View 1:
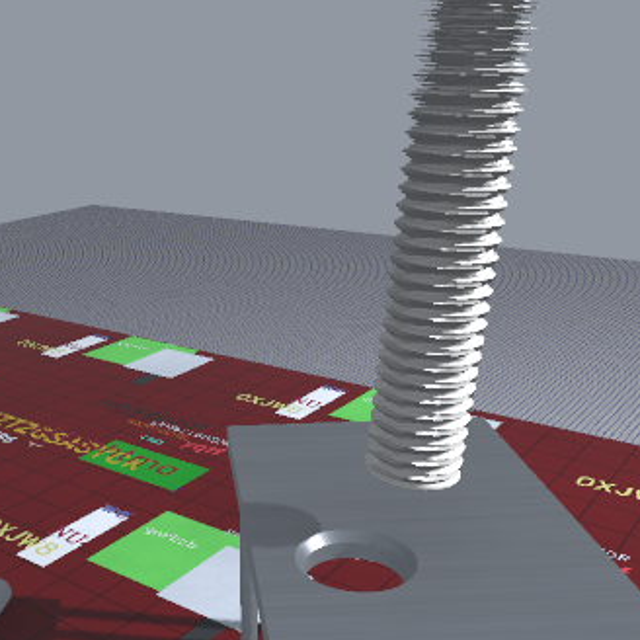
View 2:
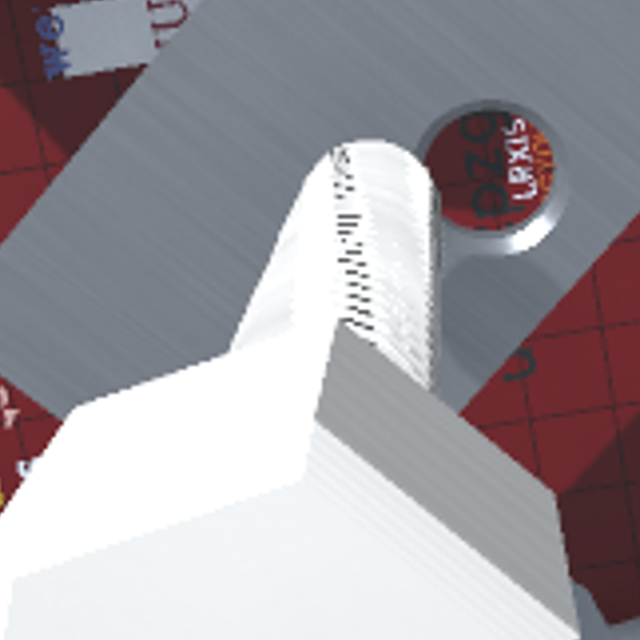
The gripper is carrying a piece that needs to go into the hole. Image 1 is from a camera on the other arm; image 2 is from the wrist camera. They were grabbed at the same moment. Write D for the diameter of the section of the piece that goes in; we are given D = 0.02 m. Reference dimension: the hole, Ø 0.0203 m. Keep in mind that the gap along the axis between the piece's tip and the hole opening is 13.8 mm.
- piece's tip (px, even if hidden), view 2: (370, 207)
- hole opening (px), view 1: (355, 558)
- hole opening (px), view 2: (490, 179)
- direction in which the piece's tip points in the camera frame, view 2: [0.02, -0.10, 0.99]
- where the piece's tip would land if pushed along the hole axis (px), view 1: (407, 529)
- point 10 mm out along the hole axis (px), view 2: (494, 199)
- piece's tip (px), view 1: (411, 470)
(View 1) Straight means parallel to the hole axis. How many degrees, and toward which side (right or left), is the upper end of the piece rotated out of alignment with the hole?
4° to the right
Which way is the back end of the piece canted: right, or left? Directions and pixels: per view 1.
It's canted right.
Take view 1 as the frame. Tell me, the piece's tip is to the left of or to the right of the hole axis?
right
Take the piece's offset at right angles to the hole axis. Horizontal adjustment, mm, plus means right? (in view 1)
-10.1 mm
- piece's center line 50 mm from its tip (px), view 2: (345, 328)
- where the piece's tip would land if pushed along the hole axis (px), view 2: (373, 178)
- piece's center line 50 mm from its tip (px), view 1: (446, 231)
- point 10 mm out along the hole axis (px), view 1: (357, 514)
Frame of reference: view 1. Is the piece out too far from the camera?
Yes
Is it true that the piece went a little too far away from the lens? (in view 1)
Yes
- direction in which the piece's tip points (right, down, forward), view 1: [-0.03, 0.92, 0.38]
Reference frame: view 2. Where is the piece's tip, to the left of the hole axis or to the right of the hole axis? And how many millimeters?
left, 17.4 mm
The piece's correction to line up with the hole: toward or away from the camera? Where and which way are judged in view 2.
Away
